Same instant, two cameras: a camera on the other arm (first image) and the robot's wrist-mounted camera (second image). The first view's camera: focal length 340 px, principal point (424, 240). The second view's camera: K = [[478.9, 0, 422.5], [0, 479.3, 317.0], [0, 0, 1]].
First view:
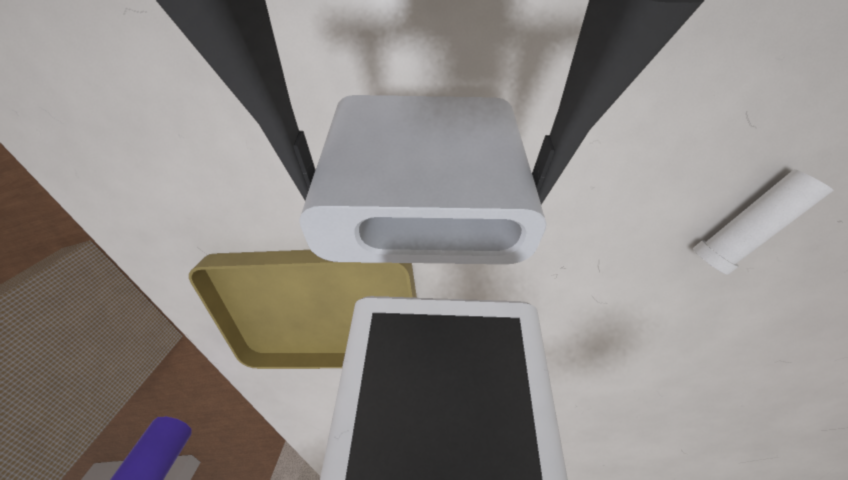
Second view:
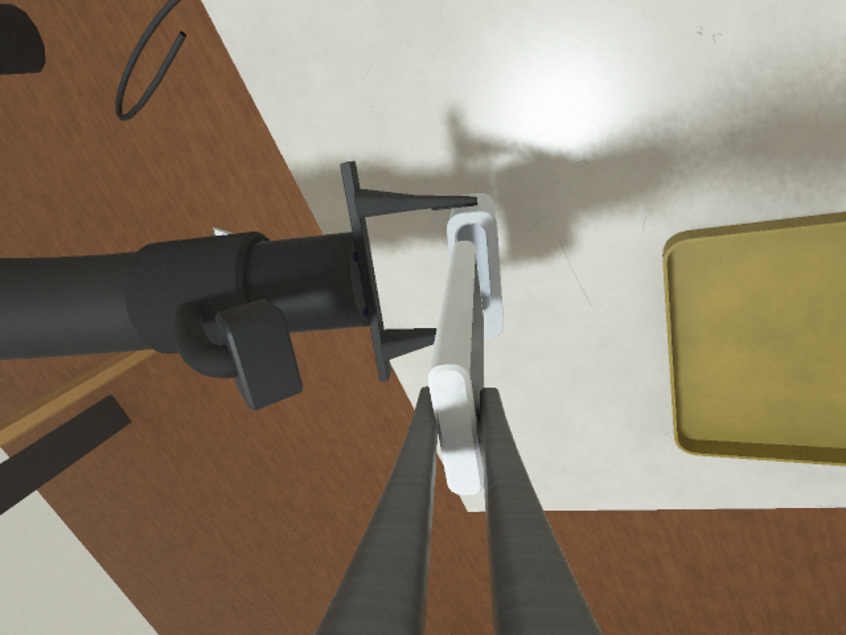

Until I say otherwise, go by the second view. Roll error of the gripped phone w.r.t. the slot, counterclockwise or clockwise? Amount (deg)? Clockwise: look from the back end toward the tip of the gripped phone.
2° counterclockwise

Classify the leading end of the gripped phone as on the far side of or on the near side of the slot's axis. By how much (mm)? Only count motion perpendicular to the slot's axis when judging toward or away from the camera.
0.3 mm to the near side

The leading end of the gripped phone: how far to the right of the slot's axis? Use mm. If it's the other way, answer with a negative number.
-2.4

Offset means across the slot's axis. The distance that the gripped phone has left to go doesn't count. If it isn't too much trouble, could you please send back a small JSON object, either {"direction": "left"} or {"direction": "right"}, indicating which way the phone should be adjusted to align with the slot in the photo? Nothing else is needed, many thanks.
{"direction": "right"}

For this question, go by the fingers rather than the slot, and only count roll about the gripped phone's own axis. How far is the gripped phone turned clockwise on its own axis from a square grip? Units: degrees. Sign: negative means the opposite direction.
-8

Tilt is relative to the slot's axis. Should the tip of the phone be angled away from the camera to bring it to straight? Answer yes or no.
yes

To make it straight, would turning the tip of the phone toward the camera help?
No
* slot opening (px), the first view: (440, 237)
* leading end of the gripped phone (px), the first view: (445, 307)
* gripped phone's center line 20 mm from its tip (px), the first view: (443, 389)
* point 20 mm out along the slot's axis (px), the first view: (441, 295)
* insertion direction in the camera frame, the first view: [0.01, -0.77, 0.63]
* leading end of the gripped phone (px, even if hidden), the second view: (468, 284)
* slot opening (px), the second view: (474, 270)
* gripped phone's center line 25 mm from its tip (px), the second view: (467, 304)
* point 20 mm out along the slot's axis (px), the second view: (473, 281)
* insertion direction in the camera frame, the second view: [0.11, -0.39, 0.91]
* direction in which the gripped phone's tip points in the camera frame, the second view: [0.11, -0.43, 0.90]
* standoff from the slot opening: 24.7 mm
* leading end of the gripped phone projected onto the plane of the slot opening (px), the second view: (469, 269)
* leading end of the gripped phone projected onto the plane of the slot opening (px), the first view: (442, 232)

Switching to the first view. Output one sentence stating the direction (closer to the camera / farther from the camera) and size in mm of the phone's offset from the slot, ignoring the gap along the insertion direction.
The phone is 2.3 mm closer to the camera.

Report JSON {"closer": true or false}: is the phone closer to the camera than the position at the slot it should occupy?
{"closer": true}
